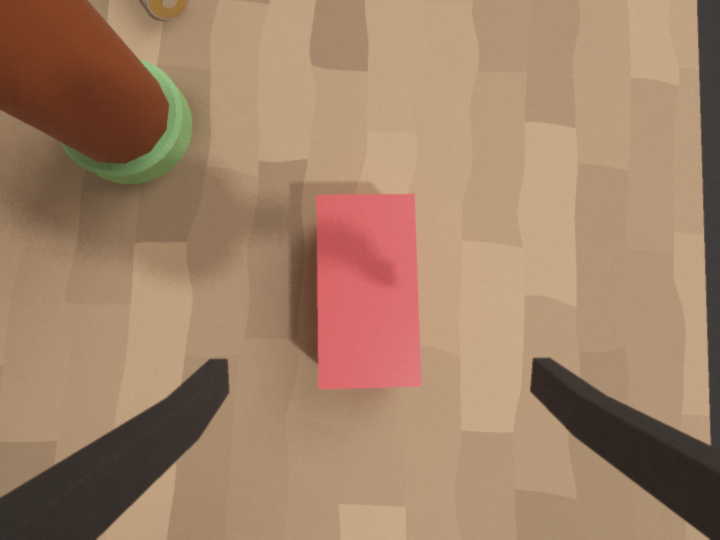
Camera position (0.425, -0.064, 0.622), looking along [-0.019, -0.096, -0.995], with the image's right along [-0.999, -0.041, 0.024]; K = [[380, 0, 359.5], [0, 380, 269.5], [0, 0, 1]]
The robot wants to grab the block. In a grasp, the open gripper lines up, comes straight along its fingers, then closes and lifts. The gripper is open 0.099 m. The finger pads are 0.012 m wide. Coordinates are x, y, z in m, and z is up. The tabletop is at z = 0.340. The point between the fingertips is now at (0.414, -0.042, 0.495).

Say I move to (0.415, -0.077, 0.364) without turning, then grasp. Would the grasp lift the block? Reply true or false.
true
